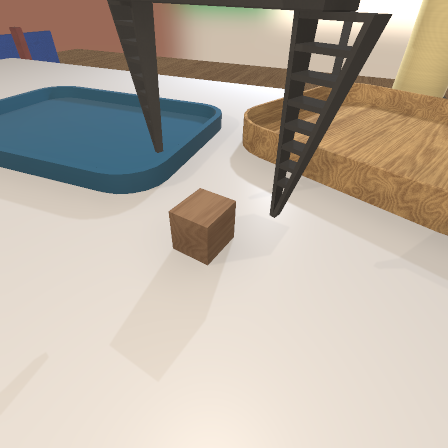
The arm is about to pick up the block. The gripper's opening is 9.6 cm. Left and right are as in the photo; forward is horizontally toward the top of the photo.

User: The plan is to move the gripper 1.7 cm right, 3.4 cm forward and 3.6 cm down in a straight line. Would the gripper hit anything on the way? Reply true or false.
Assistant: false
